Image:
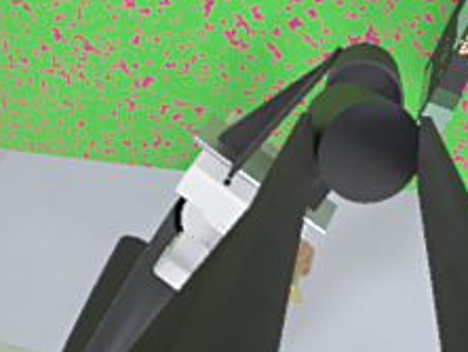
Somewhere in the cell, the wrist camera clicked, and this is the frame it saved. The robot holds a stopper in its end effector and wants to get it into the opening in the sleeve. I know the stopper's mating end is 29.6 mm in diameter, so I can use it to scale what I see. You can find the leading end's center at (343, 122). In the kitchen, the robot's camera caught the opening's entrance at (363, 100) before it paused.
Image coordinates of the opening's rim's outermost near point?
(367, 63)

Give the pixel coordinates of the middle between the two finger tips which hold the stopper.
(365, 142)

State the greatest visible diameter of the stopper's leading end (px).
81 px

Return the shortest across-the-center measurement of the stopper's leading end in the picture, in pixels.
75 px

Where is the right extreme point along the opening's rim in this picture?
(401, 104)

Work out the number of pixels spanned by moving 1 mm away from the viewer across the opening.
2.4

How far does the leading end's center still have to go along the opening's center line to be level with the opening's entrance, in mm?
Unclear from this far: about 21 to 43 mm. A closer look would help.

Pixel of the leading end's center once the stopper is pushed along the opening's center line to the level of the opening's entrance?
(347, 99)

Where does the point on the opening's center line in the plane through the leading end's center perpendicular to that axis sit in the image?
(362, 123)

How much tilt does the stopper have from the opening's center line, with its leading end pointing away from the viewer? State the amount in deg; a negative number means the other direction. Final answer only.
5

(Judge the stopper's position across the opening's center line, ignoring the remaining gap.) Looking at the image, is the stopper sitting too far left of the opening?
Yes

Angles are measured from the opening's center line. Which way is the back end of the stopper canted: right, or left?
It's canted right.

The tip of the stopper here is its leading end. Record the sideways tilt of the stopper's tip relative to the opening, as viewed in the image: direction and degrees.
Left, 16°

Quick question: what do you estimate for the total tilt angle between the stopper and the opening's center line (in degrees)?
17 degrees
